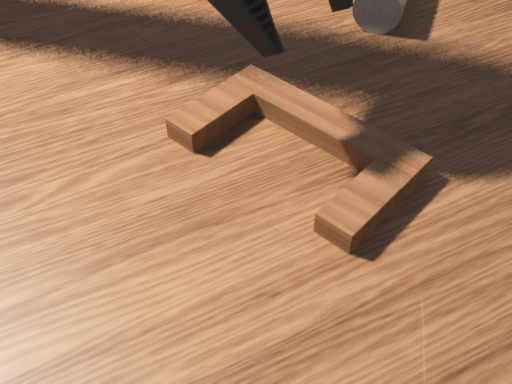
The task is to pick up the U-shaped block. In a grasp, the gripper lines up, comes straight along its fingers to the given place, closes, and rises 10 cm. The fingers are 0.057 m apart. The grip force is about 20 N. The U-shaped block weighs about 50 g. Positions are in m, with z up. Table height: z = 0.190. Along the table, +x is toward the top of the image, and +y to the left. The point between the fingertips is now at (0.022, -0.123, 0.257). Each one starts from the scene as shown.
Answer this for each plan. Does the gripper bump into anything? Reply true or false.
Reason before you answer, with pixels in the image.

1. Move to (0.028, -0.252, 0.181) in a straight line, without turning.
Path of the gripper's tip: (309, 30) to (499, 126)
Height above the table: 0.067 m to -0.009 m
After 0.128 m, a finger hits the table at (441, 138).
Answer: true

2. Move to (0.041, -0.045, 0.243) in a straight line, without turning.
Path of the gripper's tip: (309, 30) to (175, 36)
Height above the table: 0.067 m to 0.053 m
Nothing is in the way.
Answer: false

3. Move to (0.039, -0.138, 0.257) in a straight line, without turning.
Path of the gripper's tip: (309, 30) to (334, 14)
Height above the table: 0.067 m to 0.067 m
Nothing is in the way.
Answer: false
